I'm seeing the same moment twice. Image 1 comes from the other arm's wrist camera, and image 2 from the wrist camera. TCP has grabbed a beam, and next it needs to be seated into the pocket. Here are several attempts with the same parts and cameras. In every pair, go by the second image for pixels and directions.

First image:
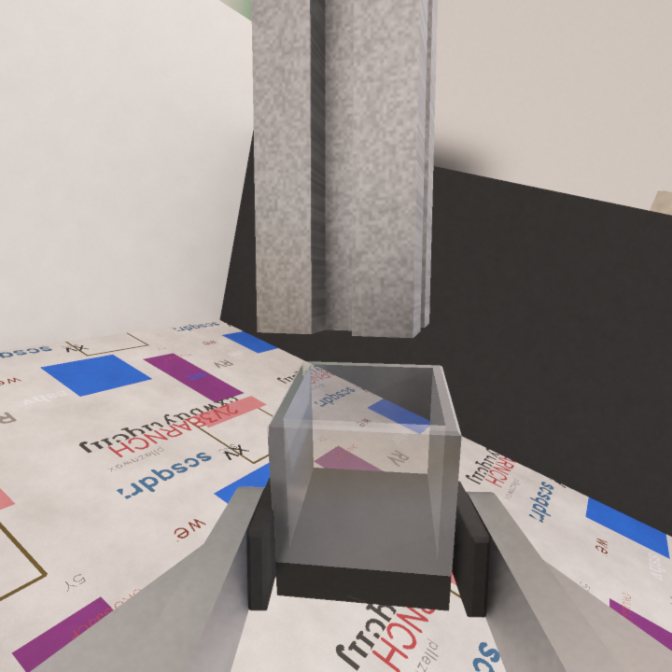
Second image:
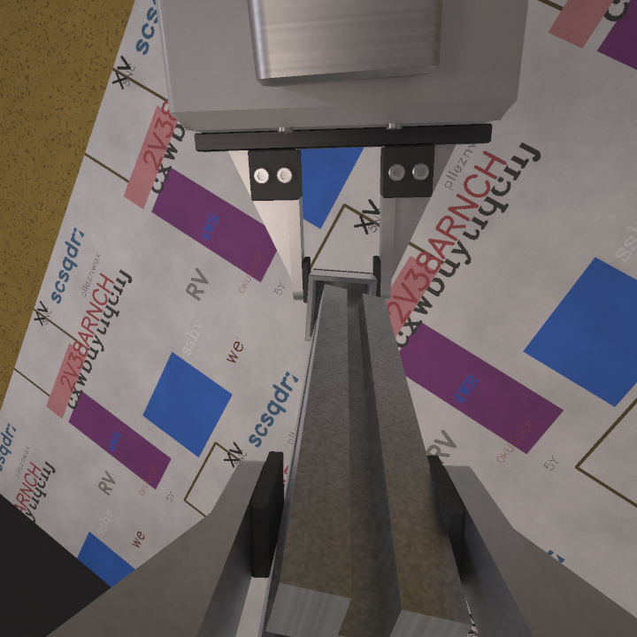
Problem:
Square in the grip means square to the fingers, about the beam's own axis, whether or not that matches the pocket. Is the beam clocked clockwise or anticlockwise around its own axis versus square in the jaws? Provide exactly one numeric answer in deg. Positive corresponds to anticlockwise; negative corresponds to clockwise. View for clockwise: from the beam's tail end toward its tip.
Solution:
-14
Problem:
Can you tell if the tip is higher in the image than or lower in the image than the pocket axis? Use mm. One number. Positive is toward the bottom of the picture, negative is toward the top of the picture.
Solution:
1.1
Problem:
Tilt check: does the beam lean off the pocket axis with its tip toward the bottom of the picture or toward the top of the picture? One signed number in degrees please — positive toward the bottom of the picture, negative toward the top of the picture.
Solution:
-10
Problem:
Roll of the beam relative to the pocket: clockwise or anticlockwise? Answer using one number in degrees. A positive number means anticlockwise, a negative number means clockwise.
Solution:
-10
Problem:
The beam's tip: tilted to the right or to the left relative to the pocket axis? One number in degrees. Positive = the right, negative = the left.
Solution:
0
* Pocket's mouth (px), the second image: x=340, y=310
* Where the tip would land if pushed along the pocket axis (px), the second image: x=346, y=314

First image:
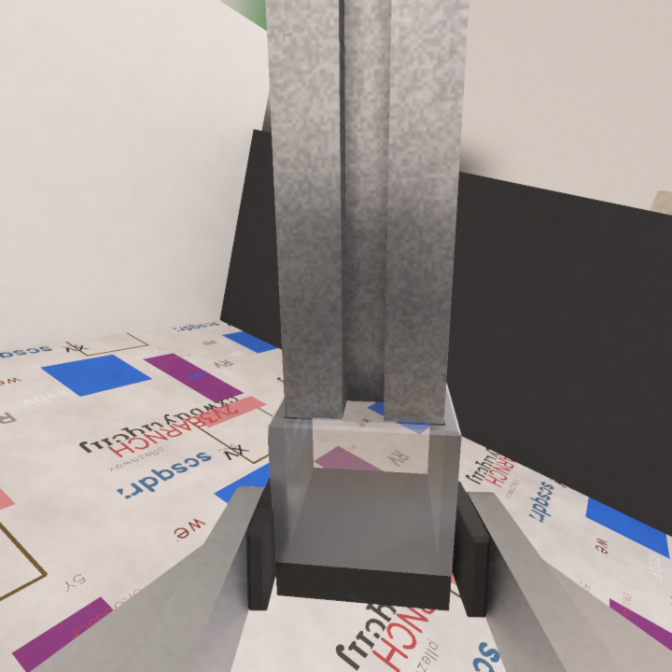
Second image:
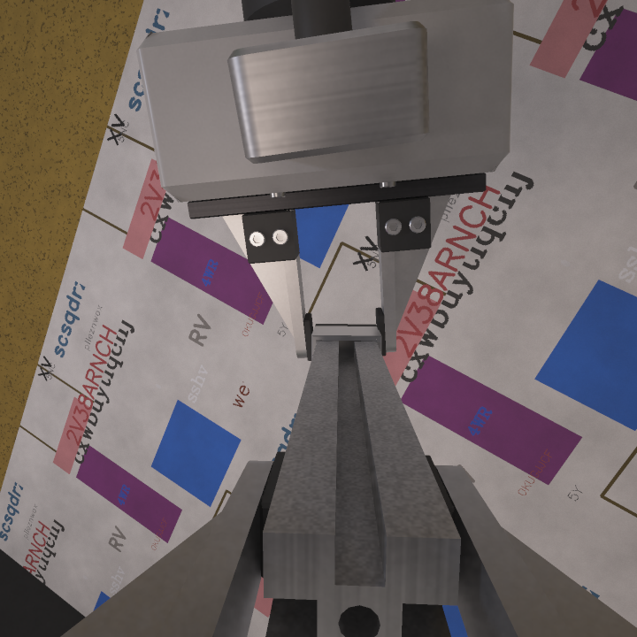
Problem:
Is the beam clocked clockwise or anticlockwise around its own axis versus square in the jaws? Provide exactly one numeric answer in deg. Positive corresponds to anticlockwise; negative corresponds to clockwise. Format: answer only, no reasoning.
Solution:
0
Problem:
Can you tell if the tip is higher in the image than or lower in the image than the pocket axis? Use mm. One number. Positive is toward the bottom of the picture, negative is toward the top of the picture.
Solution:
0.0
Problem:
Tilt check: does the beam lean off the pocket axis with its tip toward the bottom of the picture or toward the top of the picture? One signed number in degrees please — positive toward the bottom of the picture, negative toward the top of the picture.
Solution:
0
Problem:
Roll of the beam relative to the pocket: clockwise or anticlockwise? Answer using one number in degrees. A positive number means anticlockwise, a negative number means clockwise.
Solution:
0
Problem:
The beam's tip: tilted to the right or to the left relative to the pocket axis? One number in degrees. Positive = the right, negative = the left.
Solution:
0
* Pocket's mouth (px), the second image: x=346, y=370
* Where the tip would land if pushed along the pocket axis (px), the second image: x=346, y=370

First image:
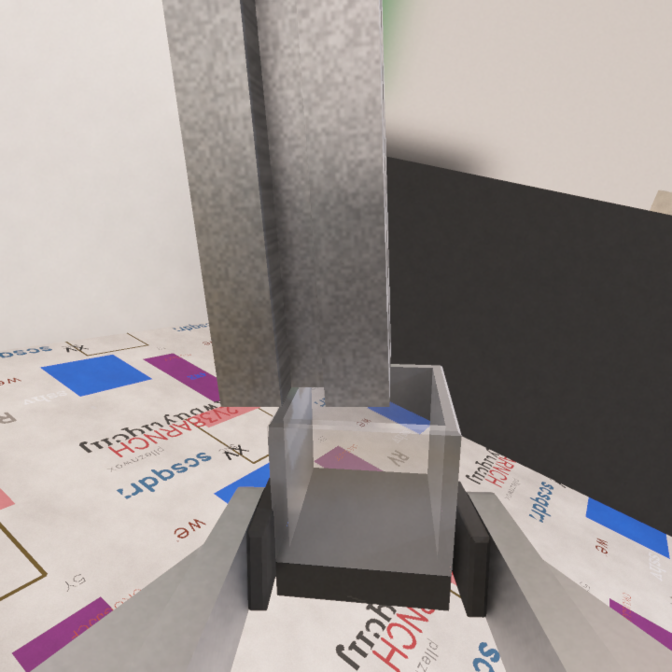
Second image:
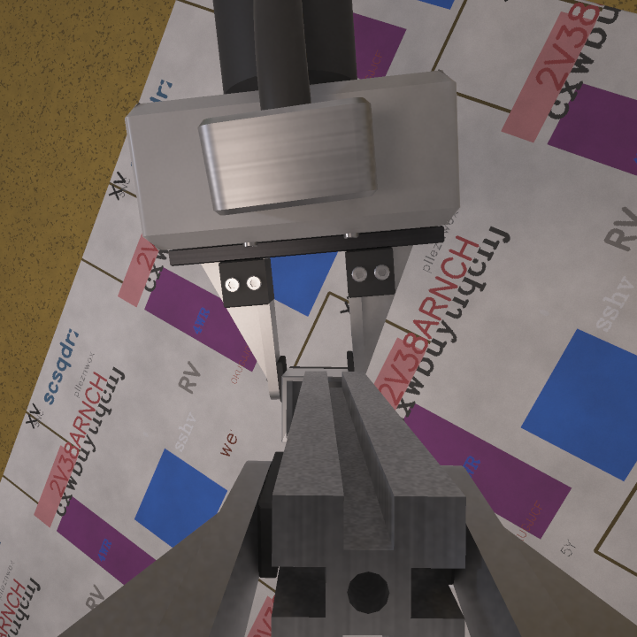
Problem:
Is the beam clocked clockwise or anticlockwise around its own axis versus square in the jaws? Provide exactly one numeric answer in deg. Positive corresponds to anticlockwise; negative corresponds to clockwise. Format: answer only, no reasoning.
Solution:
0
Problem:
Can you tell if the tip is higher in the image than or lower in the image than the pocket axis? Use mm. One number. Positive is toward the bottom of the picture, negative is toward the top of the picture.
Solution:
-4.3
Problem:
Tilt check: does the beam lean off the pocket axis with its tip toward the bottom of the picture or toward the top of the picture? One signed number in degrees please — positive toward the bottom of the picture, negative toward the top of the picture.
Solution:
1
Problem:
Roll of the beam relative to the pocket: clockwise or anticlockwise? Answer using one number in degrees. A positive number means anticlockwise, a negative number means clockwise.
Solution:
0
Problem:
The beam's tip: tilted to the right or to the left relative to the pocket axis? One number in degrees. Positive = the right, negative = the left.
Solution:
-3
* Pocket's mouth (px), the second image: x=315, y=410
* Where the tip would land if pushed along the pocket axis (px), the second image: x=334, y=398

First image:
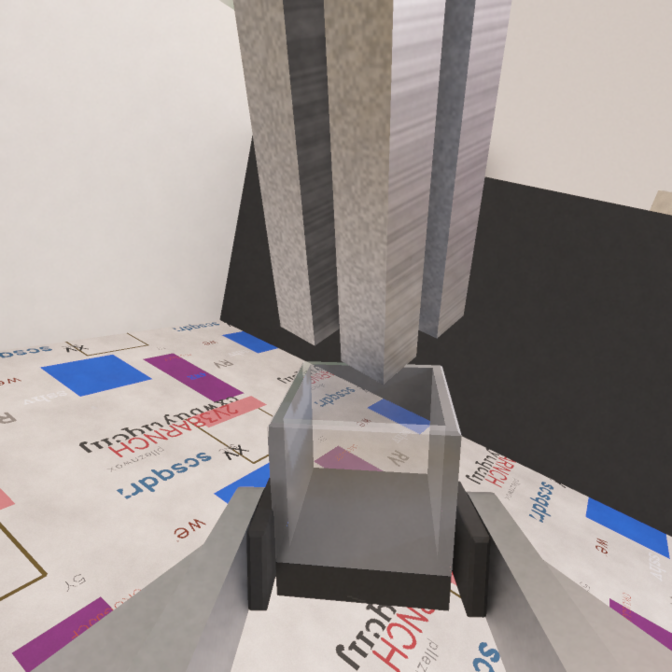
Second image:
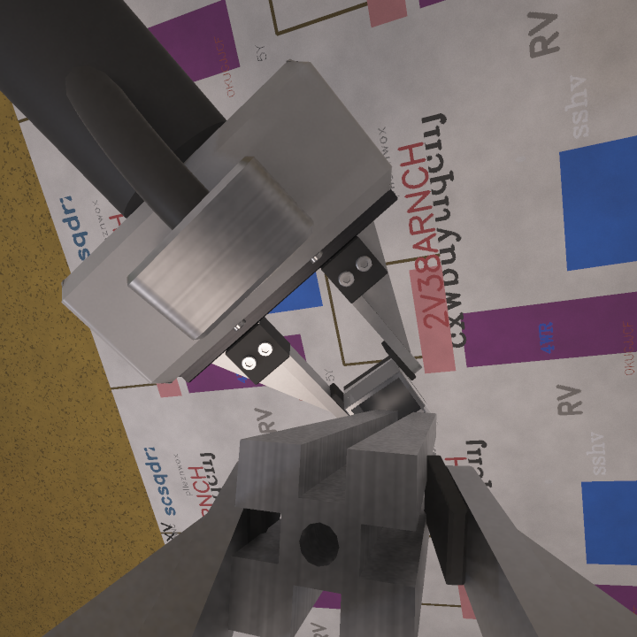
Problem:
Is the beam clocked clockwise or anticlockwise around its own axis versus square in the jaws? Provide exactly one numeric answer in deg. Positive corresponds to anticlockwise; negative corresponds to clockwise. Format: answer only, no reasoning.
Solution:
-2
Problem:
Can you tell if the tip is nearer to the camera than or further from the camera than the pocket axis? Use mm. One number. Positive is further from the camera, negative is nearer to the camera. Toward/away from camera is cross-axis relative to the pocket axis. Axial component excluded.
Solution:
6.4
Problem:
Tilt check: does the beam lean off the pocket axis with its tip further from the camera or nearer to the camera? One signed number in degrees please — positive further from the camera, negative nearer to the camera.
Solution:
21
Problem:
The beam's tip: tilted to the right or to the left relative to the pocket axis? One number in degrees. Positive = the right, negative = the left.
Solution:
7
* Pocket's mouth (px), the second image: x=391, y=416
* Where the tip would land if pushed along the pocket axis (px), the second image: x=401, y=431
